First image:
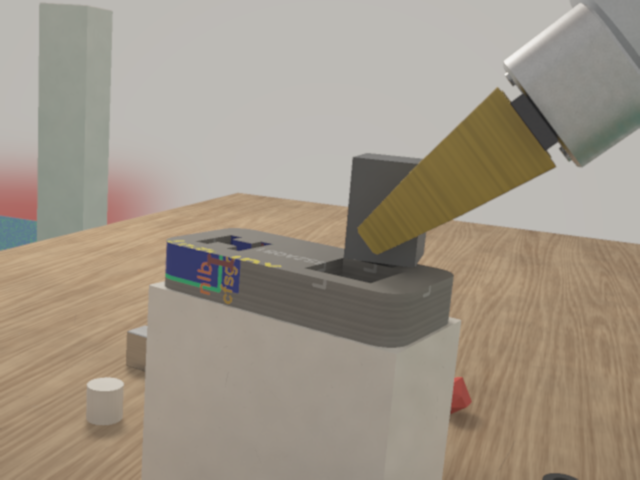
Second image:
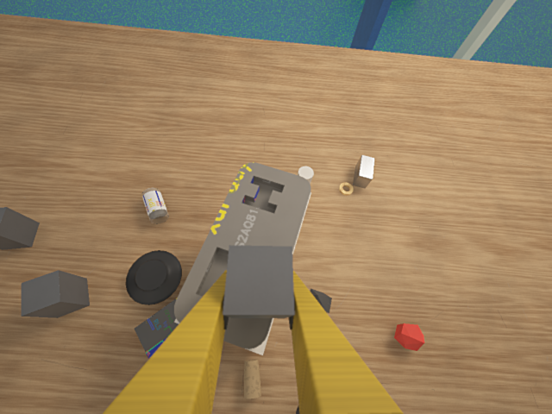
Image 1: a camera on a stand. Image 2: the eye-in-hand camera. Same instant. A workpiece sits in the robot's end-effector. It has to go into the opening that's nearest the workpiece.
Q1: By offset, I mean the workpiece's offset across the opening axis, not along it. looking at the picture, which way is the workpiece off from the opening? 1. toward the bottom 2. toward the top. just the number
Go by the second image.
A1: 1
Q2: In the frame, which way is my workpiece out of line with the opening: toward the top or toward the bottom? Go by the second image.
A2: bottom
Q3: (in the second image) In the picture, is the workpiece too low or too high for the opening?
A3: It's too low in the picture.
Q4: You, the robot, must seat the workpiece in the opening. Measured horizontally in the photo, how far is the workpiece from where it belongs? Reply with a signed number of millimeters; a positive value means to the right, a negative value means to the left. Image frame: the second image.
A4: +20.2 mm
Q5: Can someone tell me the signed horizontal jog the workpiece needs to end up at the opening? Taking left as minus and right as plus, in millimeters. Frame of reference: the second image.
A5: -20.2 mm
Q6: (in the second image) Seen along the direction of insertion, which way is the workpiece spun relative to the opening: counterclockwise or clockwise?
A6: It's spun counterclockwise.
